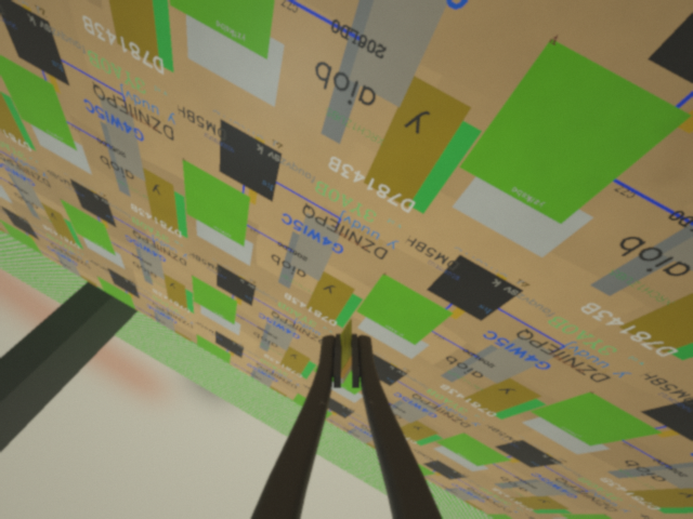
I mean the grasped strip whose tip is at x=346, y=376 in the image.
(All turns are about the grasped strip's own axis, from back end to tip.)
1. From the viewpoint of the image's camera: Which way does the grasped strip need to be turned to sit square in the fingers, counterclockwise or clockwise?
counterclockwise
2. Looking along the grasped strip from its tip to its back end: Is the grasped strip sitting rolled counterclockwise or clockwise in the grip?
counterclockwise
